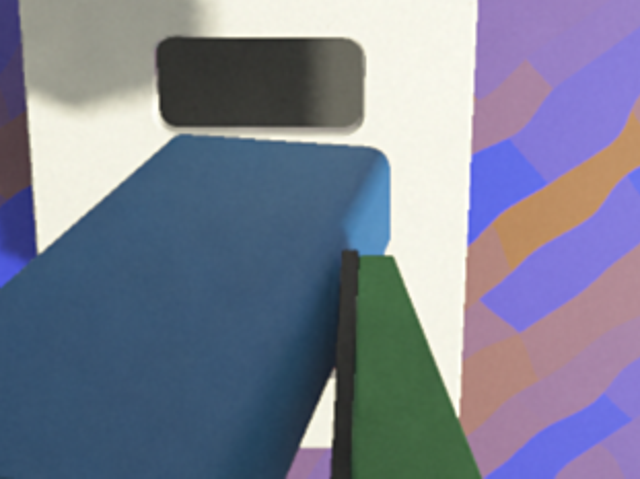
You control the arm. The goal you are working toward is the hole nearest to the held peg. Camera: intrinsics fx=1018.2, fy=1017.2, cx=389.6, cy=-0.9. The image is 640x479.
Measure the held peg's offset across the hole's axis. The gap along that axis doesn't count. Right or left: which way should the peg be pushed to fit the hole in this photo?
It should be pushed to the left.
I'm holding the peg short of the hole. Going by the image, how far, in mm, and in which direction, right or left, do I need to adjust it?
5.6 mm, left
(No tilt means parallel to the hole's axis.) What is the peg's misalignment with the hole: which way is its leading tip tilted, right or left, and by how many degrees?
Right, 14 degrees
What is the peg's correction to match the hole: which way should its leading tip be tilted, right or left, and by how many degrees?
Left, 14 degrees
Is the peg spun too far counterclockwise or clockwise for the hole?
Counterclockwise
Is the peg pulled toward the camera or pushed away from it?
pushed
